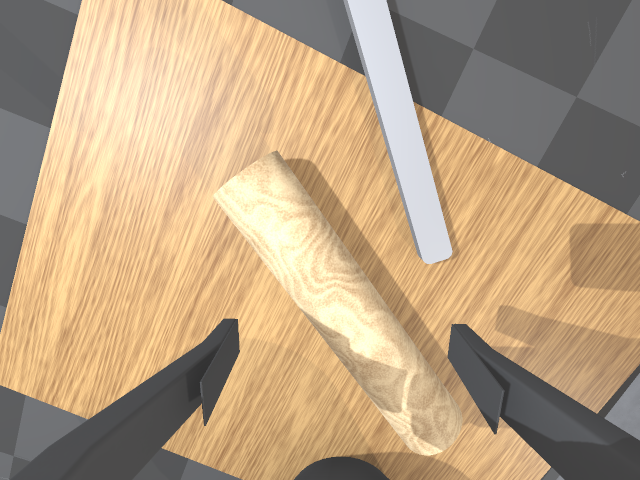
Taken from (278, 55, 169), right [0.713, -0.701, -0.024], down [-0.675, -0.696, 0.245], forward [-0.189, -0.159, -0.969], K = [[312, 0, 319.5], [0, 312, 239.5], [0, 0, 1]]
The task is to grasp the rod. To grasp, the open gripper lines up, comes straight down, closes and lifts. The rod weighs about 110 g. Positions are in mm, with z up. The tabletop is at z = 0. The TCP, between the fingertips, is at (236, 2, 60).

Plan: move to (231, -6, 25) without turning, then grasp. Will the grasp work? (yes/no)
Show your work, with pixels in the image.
Open fingertips: (262, 314) and (425, 318)
Their height above the table: 25 mm
Way in: clear.
The fingers overlap it by 13 mm from their tips.
They meet a corner or a slope.
That's too steep for friction to hold.
Answer: no

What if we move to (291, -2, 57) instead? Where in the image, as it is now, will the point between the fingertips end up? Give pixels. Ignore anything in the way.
(459, 249)

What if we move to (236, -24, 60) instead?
(388, 379)
